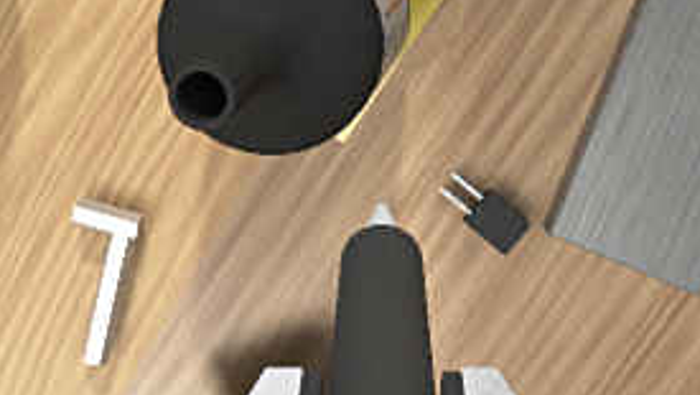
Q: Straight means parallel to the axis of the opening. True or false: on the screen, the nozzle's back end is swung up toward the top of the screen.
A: True
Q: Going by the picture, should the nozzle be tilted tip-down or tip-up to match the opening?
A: tip-up
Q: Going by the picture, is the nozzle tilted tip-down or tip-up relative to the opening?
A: tip-down
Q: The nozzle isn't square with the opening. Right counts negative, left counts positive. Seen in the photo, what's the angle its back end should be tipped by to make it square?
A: 8°
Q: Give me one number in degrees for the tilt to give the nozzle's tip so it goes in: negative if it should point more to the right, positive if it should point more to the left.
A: -8°
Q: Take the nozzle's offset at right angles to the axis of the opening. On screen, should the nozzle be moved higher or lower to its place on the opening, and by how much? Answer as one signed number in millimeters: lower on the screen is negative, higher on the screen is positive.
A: +17.8 mm
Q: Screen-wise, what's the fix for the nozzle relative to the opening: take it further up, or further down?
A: Take it further up on the screen.
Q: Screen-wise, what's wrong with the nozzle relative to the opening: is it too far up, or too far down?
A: It's too far down on the screen.
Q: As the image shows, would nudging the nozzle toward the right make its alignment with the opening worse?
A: Yes
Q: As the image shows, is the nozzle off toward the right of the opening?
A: Yes
